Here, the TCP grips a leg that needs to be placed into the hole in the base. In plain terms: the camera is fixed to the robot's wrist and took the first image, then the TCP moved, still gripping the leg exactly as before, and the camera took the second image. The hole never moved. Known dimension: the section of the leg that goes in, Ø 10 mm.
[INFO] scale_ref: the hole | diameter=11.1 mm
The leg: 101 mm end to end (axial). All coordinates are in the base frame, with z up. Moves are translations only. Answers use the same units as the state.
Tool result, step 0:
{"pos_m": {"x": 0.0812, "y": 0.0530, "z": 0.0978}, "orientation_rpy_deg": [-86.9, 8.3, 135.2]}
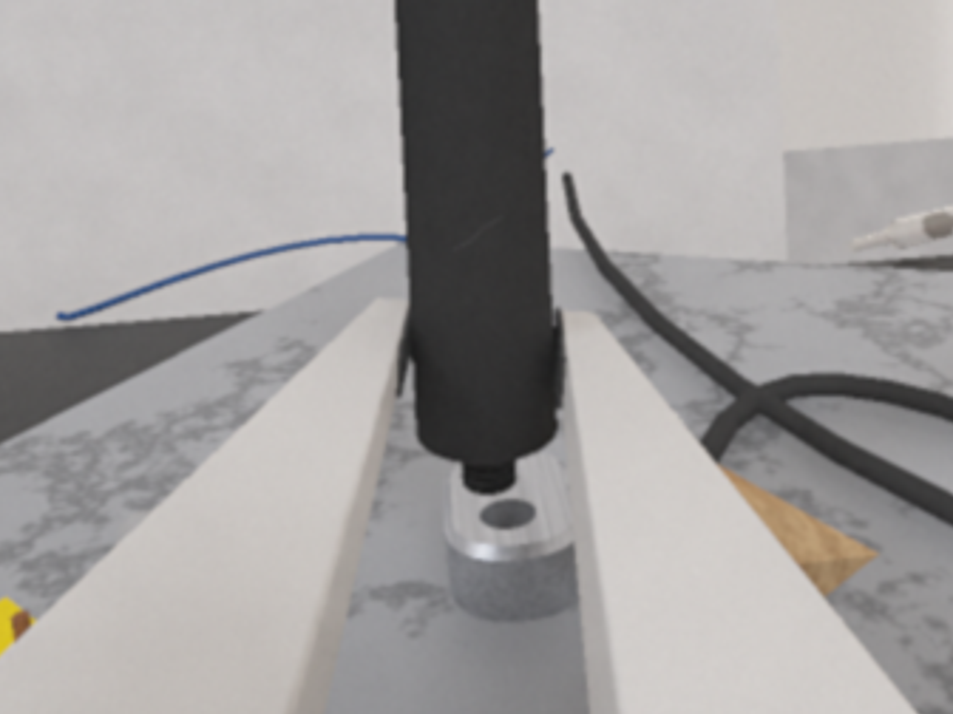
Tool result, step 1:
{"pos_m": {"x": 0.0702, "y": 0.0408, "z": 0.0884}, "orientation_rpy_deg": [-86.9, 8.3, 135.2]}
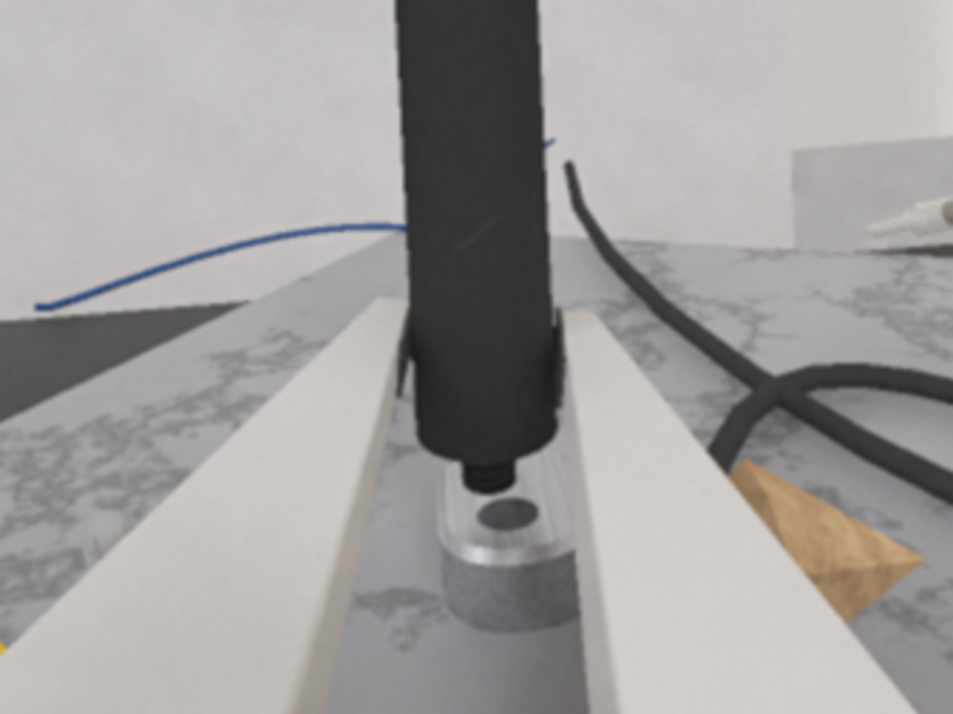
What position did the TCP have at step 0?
{"x": 0.0812, "y": 0.0530, "z": 0.0978}
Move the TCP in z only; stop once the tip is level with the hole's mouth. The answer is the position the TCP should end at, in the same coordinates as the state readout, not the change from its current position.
{"x": 0.0702, "y": 0.0408, "z": 0.0822}
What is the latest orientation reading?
[-86.9, 8.3, 135.2]
